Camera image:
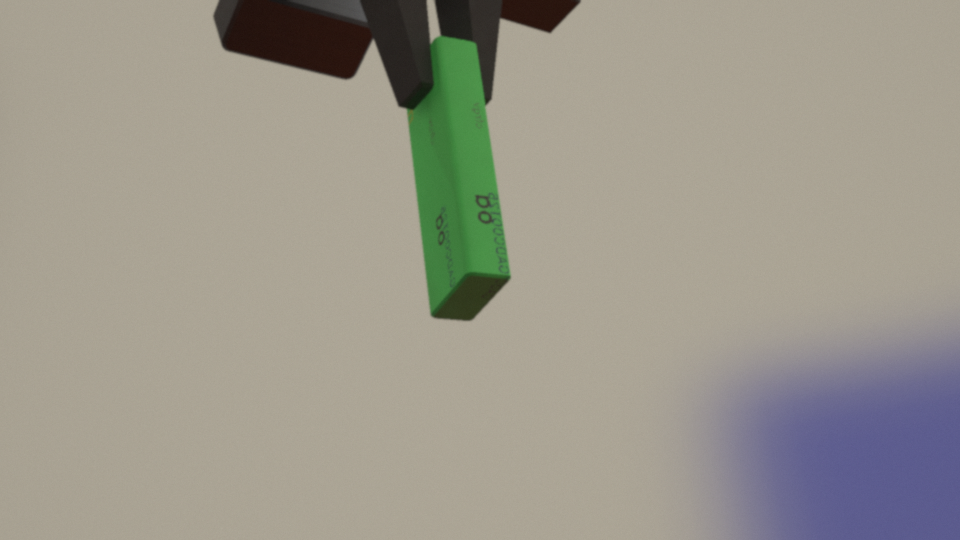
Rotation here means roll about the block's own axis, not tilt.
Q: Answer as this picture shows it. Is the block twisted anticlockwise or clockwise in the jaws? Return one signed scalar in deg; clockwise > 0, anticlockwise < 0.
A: -8
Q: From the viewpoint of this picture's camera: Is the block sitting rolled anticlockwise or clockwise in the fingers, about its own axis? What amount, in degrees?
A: 8° anticlockwise
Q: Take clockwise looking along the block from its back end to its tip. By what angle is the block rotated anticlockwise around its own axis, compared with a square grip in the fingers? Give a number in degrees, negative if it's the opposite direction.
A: -8
